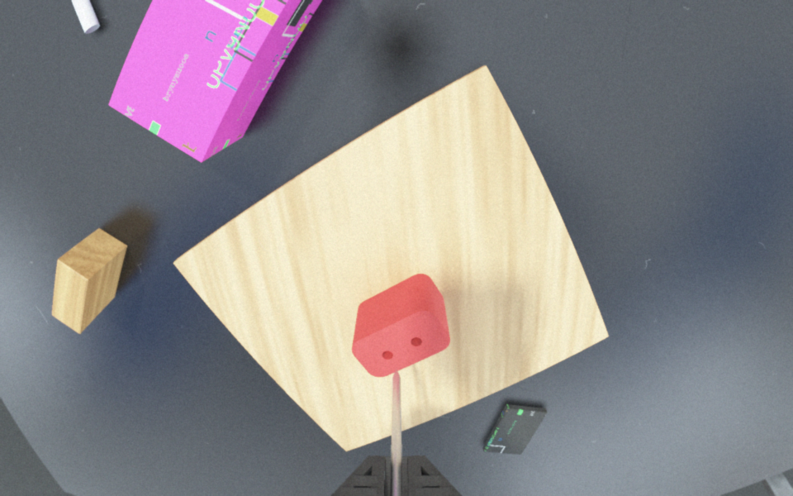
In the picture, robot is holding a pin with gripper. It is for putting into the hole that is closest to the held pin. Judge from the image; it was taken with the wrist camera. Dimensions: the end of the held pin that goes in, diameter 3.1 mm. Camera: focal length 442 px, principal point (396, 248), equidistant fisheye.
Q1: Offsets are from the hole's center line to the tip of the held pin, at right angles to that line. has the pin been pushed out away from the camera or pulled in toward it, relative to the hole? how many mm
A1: pushed out away from the camera, 1.5 mm

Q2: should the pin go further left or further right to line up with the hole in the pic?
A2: further left

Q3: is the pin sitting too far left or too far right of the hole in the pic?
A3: too far right
